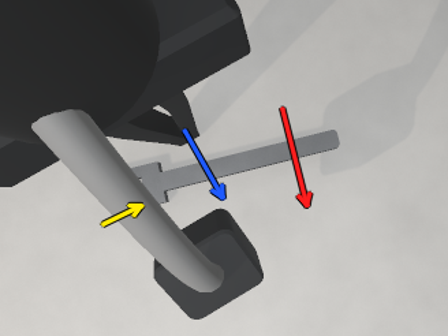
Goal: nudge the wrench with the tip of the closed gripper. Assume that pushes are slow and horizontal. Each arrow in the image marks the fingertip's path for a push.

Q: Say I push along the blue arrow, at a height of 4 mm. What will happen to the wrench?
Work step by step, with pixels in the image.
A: The push goes from (184, 130) to (222, 197).
In the image, it goes mostly down.
The center of mass is at (220, 167).
The push's line passes left of the center of mass.
Pushing down, left of the center of mass, turns it counterclockwise.
Answer: It slides, and turns counterclockwise by about 25° (seen from above).
